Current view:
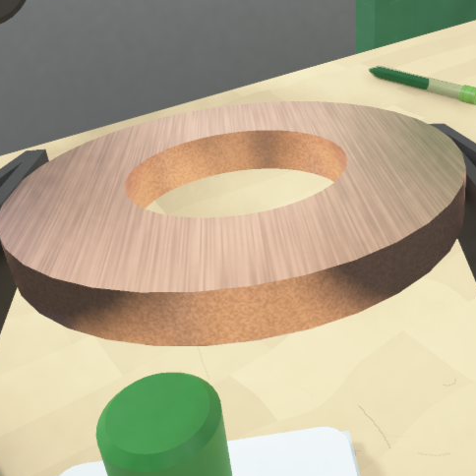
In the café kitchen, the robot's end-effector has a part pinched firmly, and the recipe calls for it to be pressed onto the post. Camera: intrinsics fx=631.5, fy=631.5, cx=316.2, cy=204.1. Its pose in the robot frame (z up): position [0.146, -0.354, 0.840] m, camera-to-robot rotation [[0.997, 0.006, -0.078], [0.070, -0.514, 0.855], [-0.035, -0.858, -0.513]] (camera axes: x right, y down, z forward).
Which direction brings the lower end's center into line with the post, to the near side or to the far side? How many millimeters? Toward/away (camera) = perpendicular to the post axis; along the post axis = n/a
0.2 mm to the near side
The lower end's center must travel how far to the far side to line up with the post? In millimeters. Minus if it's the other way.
-0.2
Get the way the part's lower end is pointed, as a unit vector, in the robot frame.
[0.05, -0.09, -1.00]
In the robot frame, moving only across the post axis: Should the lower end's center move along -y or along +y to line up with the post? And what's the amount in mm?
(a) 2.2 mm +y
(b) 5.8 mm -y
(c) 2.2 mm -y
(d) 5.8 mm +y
b
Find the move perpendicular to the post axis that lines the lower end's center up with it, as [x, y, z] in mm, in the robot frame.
[-15.7, -5.8, 0.0]
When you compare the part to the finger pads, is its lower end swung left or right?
Right
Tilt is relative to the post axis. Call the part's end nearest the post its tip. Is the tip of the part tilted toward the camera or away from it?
toward
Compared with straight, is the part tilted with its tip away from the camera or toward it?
It's tilted with its tip toward the camera.
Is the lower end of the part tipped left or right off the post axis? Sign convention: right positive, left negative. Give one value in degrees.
1
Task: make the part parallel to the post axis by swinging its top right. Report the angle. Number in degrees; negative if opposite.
1
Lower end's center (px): x=243, y=210
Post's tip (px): x=158, y=410
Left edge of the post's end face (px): x=105, y=422
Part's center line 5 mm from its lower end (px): x=238, y=176
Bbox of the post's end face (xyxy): [105, 372, 209, 454]
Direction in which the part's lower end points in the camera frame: [0.08, 0.90, 0.43]
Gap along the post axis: 33.4 mm
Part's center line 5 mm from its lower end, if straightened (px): x=239, y=177
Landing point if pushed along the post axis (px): x=262, y=385
